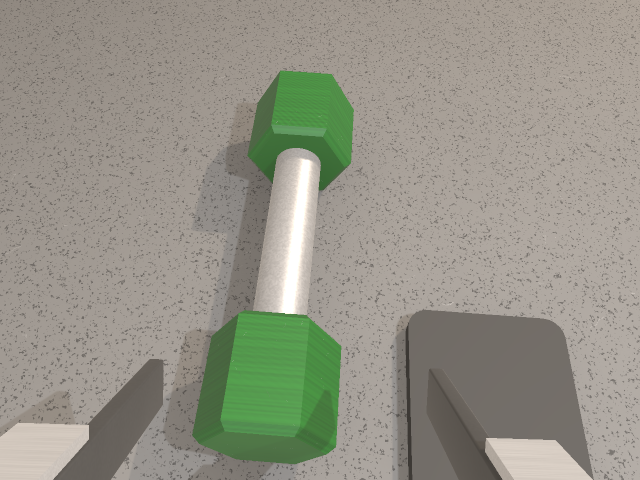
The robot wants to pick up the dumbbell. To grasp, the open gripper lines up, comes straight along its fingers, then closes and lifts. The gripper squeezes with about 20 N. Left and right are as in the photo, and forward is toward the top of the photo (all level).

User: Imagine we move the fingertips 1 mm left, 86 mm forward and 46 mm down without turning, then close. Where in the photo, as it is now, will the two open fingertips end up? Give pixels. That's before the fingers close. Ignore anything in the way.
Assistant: (211, 235) and (385, 241)

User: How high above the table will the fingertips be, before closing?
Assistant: 37 mm

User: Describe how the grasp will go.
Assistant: It slips out of the fingers as they lift.
